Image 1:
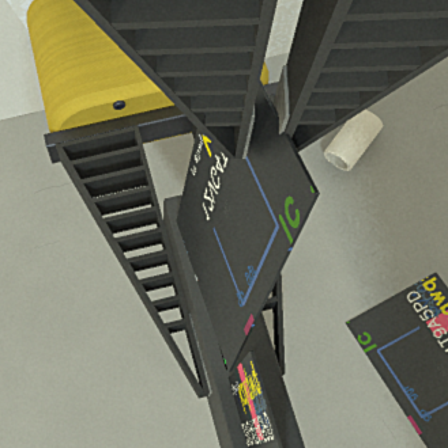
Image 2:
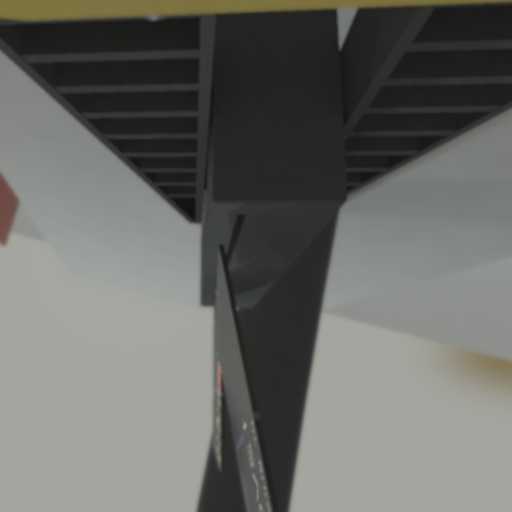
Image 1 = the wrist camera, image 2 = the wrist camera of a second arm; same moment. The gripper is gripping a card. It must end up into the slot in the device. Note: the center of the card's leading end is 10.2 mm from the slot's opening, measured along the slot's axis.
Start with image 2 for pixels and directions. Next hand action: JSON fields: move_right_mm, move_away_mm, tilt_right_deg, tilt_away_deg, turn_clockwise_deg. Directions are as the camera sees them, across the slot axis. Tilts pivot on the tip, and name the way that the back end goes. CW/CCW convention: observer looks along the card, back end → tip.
{"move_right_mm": 2.8, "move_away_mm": -3.4, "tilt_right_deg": -10, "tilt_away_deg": 12, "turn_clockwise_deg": 1}
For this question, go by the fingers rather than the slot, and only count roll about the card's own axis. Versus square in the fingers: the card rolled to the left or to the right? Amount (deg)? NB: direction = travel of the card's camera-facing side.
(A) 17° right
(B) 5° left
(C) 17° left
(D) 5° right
C
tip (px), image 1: (201, 290)
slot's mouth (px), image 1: (204, 286)
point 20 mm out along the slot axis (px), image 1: (208, 269)
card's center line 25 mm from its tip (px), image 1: (215, 247)
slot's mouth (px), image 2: (230, 250)
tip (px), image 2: (218, 297)
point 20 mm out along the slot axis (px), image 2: (230, 340)
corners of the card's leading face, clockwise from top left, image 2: (218, 247), (223, 246), (217, 331), (214, 332)
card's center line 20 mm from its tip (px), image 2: (234, 386)
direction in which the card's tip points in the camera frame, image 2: [-0.10, -0.89, 0.45]
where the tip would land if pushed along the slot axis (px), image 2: (218, 253)
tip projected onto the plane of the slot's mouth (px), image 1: (199, 298)
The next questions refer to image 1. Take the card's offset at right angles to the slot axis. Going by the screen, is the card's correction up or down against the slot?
The correction is up on the screen.
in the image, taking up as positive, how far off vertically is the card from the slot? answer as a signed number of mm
-4 mm
